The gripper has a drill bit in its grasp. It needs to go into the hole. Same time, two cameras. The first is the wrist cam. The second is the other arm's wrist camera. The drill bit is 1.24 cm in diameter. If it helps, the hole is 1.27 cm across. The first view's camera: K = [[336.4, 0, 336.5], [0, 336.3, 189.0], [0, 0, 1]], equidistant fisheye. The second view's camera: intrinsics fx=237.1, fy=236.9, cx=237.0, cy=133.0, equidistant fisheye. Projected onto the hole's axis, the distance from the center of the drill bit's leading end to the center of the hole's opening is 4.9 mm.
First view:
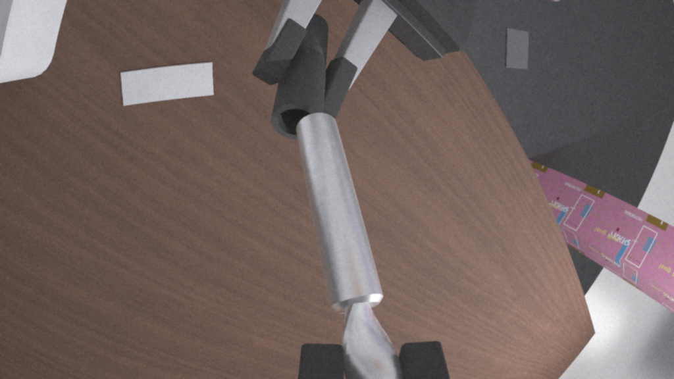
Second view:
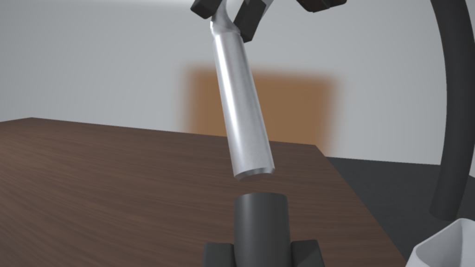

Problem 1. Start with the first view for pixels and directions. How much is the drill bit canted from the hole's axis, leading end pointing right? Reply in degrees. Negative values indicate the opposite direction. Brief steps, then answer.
Leading end at [315, 124]
50 mm back along its center line: [352, 282]
If it were straight, that would be at [305, 285]
The difference has a component of 46.0 px right
At about 4.31 px/mm, that's 46.0 / 4.31 = 10.7 mm
Its back end leans asin(10.7 / 50) = 12° that way, so its leading end points left
=> -12

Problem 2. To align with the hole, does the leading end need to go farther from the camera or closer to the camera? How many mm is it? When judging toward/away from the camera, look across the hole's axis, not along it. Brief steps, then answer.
The first view: leading end at [315, 124], hole at [296, 122]
The second view: leading end at [255, 177], hole at [260, 200]
Let g be the gap along the axis, d the offset away from the first view's camera, and s the offset to the right in the first view
s ≈ 6.1 mm
In the first view it looks -0.1 mm out along the axis: 0.73 g + 0.69 d - 0.03 s = -0.1
In the second view it looks 6.7 mm out along the axis: 0.97 g - 0.2 d + 0.17 s = 6.7
Solving: g = 4.8 mm, d = -5.0 mm
=> farther, 5.0 mm

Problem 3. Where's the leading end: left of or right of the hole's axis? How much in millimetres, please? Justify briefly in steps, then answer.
Leading end at [315, 124], hole at [296, 122]
Gap along the axis ≈ 4.9 mm
Pushed straight in, it lands at [316, 113]
Its miss has a component of 18.8 px right
Scale that way ≈ 3.1 px/mm
Offset = 18.8 / 3.1 = 6.1 mm
=> right, 6.1 mm
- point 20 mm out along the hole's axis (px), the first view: [290, 172]
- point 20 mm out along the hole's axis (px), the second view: [258, 145]
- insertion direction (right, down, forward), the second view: [0.00, 0.85, -0.52]
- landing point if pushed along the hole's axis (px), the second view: [256, 193]

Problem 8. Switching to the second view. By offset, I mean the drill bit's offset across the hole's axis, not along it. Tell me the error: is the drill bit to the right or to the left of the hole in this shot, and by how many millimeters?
To the left, 1.4 millimeters

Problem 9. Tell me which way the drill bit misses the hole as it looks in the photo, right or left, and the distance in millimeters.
Left, 1.4 millimeters

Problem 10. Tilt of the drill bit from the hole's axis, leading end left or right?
right

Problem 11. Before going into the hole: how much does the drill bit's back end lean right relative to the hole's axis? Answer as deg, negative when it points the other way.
-9
